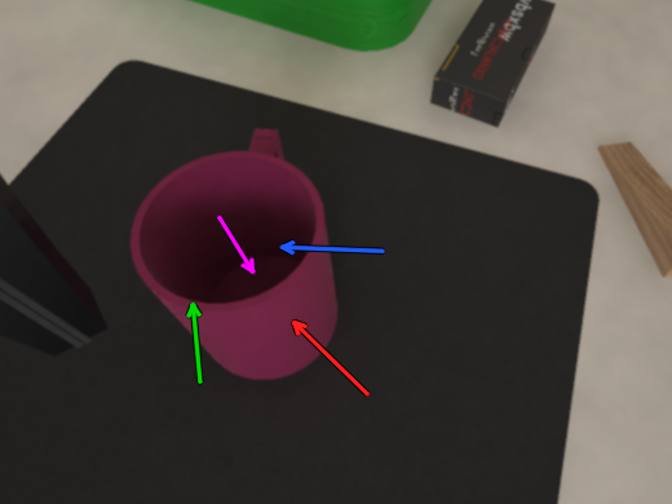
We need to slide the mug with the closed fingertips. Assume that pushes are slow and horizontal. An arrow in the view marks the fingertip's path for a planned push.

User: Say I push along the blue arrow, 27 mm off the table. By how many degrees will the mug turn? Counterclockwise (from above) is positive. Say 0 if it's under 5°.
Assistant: 21
